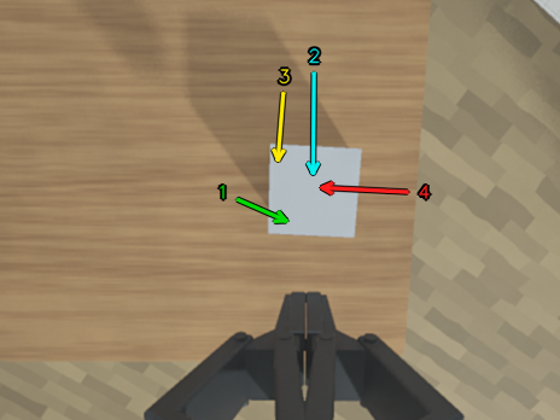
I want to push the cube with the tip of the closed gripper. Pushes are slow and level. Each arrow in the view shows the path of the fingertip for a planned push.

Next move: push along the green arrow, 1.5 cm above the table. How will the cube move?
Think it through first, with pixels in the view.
The push goes from [237, 199] to [285, 220].
In the view, it goes mostly right.
The center of mass is at [313, 188].
The push's line passes below the center of mass.
Pushing right, below the center of mass, turns it counterclockwise.
Answer: It slides, and turns counterclockwise by about 30° (seen from above).
